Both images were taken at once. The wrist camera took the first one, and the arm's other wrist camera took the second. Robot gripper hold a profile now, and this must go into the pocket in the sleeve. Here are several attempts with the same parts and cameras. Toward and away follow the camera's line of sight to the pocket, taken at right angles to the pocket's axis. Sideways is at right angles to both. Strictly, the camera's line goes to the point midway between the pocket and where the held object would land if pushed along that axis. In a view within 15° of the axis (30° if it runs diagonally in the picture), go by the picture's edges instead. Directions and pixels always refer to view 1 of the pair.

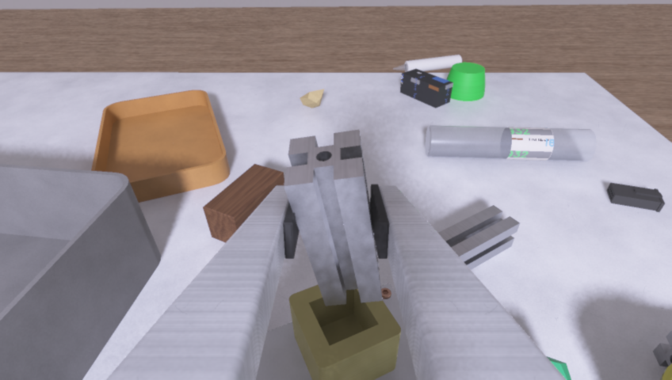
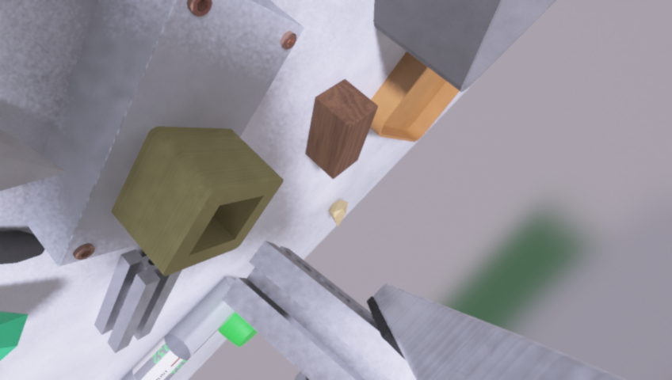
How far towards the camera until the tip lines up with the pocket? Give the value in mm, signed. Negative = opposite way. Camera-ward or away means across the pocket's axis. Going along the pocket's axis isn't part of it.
3.2
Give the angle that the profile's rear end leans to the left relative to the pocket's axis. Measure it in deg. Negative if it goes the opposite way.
8
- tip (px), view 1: [352, 278]
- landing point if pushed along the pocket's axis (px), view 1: [352, 306]
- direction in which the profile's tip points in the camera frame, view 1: [0.16, 0.72, 0.68]

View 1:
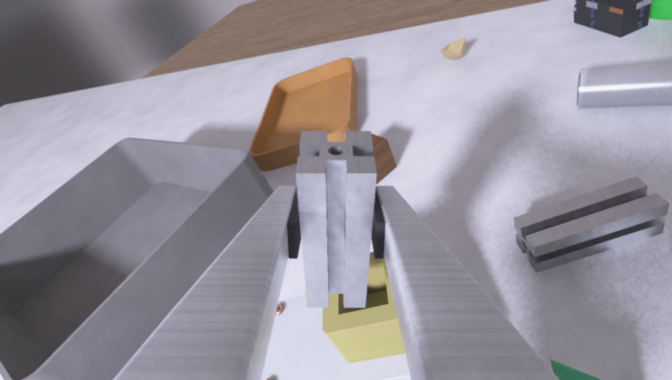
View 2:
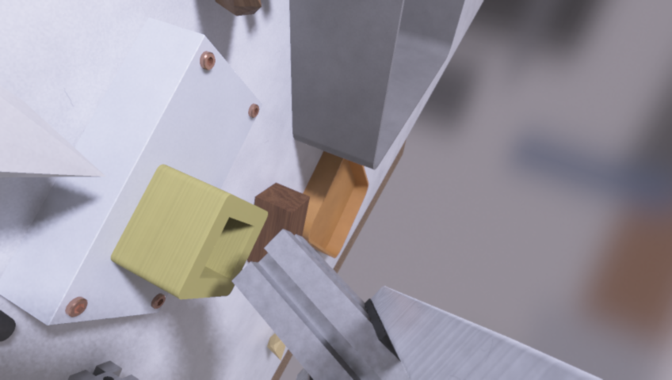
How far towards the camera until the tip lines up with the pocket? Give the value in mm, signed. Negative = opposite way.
-6.1
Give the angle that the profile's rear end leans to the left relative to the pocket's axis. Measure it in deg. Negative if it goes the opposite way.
-19
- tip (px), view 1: [336, 283]
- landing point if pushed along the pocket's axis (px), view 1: [352, 308]
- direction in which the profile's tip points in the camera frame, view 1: [0.00, 0.77, 0.64]

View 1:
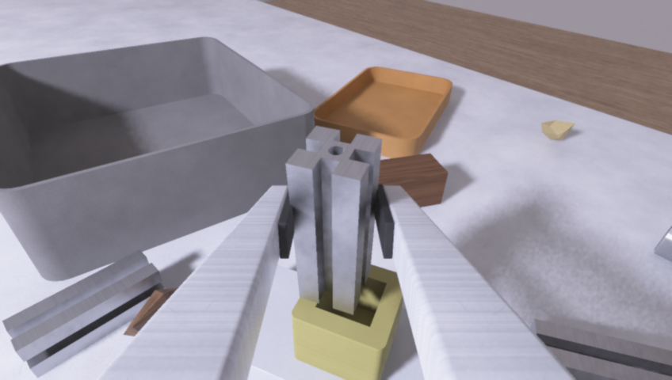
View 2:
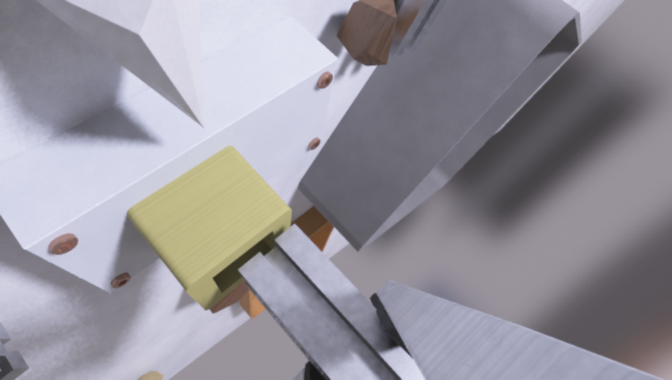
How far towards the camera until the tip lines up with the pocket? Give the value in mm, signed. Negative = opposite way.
2.2
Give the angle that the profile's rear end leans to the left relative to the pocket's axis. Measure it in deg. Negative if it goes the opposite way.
1
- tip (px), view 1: [336, 283]
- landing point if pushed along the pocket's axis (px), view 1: [335, 288]
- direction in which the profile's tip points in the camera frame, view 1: [0.00, 0.77, 0.64]
